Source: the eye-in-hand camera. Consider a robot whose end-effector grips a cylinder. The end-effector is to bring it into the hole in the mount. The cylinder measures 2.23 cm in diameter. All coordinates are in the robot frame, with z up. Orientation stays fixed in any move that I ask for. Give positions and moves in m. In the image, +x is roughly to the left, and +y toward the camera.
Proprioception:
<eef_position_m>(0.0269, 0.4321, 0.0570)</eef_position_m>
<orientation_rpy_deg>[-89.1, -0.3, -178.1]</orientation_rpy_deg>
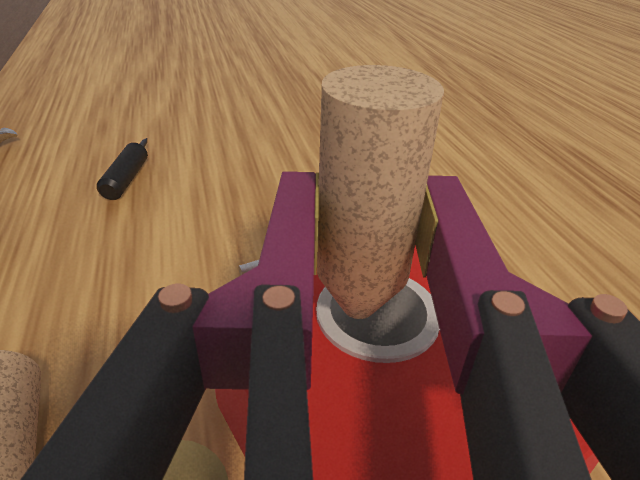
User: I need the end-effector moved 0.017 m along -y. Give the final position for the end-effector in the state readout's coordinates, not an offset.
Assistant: (0.0269, 0.4151, 0.0570)

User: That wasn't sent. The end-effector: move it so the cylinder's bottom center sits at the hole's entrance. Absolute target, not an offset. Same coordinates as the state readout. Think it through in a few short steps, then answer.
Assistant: Now at (0.0269, 0.4321, 0.0570)
Move by (-0.0052, -0.0002, -0.0002)
x: 0.0269 - 0.0052 = 0.0217
y: 0.4321 - 0.0002 = 0.4319
z: 0.0570 - 0.0002 = 0.0568
Answer: (0.0217, 0.4319, 0.0568)
